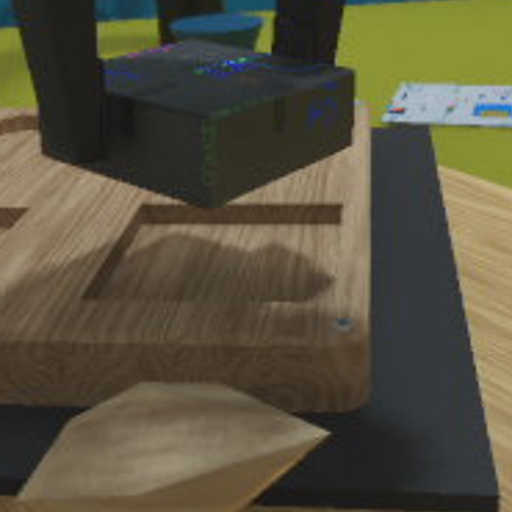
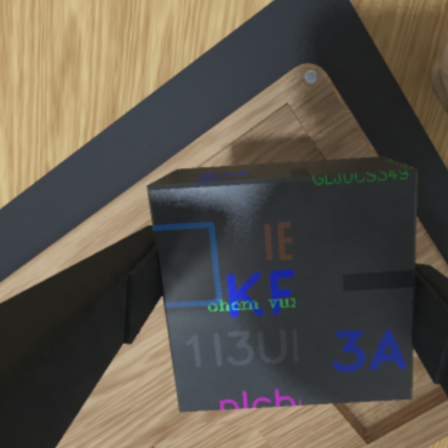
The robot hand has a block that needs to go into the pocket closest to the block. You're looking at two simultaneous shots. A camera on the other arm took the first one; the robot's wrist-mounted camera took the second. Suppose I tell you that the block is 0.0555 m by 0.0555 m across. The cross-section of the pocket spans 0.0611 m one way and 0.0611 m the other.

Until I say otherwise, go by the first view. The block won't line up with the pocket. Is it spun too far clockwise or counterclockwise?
It's spun 32° too far clockwise.
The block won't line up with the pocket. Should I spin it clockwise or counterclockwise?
Spin it 32° counterclockwise.
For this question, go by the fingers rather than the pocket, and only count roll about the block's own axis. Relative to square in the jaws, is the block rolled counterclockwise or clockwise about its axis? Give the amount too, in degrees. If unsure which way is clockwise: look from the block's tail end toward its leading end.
Counterclockwise, 12°
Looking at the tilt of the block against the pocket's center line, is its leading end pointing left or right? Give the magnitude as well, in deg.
Left, 3°
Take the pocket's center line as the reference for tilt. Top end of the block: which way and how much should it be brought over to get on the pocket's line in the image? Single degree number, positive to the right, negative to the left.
-3°
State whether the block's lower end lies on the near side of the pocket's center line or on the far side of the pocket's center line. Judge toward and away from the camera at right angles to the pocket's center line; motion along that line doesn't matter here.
Near side
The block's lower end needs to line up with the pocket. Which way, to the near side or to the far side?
Far side
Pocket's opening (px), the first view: [224, 246]
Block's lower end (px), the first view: [200, 152]
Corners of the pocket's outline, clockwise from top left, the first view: [141, 203], [342, 203], [334, 302], [79, 299]
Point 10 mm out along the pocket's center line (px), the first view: [222, 212]
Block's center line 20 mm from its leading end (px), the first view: [198, 75]
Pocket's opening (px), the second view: [266, 218]
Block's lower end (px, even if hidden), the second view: [286, 257]
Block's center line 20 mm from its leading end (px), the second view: [289, 299]
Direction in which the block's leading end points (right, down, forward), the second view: [0.00, -0.18, 0.98]
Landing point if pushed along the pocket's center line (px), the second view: [281, 219]
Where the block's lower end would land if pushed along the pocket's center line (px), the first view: [208, 253]
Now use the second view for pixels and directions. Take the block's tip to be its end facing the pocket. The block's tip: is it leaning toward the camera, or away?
away
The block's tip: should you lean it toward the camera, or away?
toward
